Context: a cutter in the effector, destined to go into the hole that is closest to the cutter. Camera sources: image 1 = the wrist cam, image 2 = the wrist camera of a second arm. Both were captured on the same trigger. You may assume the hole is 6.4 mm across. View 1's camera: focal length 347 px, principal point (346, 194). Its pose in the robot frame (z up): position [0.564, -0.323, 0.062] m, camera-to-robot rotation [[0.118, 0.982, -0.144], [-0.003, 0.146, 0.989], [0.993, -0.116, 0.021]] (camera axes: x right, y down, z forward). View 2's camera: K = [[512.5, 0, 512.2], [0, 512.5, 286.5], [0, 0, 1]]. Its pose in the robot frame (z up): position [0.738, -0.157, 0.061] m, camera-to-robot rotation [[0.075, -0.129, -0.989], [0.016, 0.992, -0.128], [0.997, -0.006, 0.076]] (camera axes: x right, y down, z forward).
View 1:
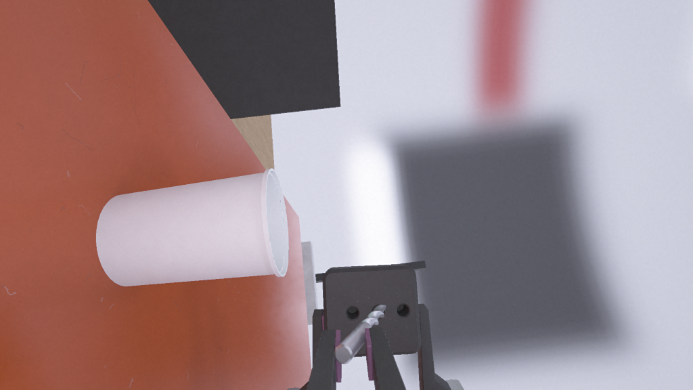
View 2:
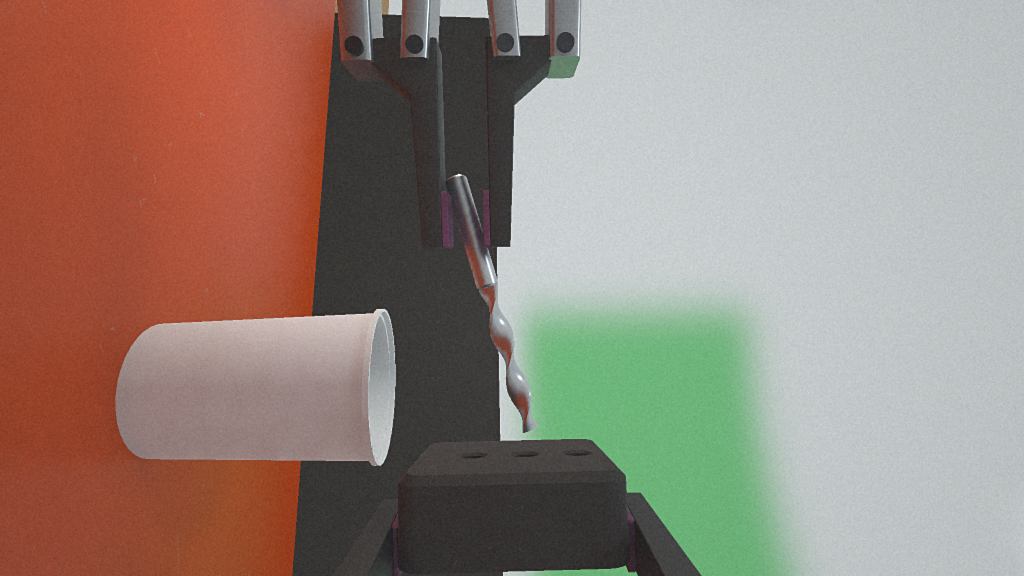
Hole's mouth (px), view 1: (377, 311)
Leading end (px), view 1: (381, 309)
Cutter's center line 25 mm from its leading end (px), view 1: (372, 320)
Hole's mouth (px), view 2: (524, 454)
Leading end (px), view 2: (530, 429)
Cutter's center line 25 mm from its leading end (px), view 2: (503, 338)
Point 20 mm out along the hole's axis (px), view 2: (522, 376)
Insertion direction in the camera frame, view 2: [0.02, 0.99, -0.13]
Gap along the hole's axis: 5.9 mm
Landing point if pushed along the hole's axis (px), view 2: (531, 452)
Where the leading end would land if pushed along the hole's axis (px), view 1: (380, 307)
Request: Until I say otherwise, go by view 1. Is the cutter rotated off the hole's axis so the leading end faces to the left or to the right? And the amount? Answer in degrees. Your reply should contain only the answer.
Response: 15° right
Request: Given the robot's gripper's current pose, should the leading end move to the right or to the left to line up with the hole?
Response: Left
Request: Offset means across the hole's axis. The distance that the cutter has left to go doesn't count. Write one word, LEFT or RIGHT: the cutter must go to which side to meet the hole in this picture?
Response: LEFT
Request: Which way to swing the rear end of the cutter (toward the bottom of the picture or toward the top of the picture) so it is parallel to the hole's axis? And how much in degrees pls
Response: 1° up
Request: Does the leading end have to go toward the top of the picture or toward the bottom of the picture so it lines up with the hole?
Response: Down
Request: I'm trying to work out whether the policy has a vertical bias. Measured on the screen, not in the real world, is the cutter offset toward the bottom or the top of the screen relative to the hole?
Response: Top
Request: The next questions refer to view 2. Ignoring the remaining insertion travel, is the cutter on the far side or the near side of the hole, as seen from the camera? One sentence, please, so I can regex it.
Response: It is on the far side.
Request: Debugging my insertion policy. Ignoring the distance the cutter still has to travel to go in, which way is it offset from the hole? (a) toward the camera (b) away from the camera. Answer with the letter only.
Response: b
